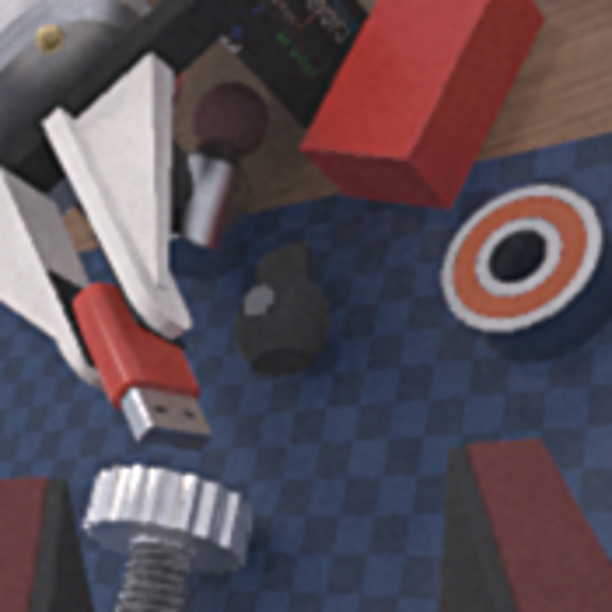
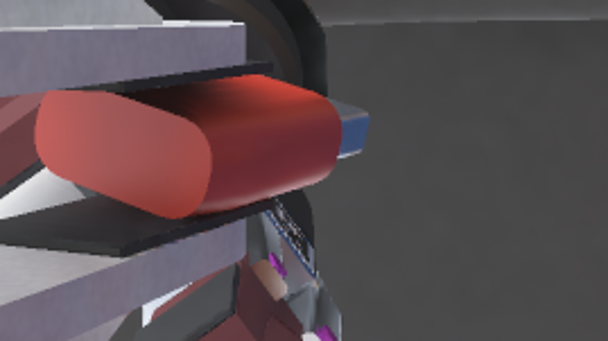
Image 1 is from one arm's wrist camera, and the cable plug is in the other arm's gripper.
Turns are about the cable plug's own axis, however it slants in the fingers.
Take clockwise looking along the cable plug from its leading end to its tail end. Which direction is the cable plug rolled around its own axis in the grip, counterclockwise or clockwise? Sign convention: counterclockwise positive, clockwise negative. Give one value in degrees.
14.1

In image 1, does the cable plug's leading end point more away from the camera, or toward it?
toward
